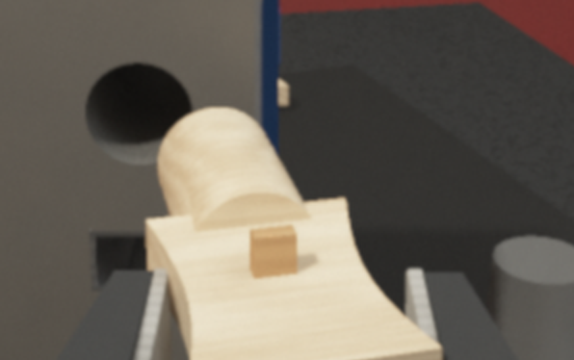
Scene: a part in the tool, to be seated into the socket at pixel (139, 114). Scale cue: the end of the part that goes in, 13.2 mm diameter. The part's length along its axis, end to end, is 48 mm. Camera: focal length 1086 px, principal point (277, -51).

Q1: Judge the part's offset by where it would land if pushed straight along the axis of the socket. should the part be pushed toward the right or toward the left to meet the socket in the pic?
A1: toward the left
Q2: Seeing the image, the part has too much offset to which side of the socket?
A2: The right
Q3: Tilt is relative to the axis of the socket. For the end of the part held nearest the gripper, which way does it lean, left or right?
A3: right
